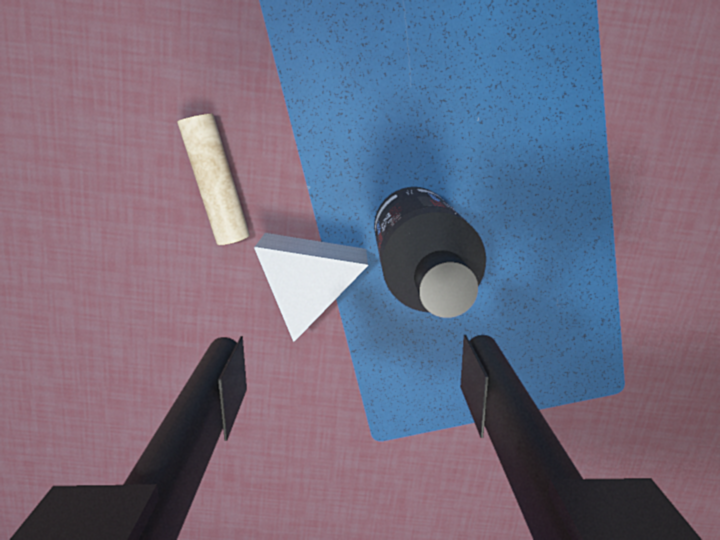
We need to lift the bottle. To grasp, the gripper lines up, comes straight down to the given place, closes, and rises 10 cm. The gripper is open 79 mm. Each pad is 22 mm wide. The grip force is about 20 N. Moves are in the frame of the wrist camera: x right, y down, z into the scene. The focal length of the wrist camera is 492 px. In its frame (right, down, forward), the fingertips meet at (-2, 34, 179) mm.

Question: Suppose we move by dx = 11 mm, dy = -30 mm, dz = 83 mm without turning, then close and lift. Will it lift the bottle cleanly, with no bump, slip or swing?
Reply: No

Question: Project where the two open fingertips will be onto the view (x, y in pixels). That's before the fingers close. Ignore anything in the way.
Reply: (302, 278) and (450, 277)

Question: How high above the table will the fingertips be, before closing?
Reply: 120 mm

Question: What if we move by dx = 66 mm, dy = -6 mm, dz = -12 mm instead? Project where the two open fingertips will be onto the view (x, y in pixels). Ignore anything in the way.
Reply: (431, 350) and (662, 348)

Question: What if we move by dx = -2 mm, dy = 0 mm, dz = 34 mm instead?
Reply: (258, 348) and (440, 346)
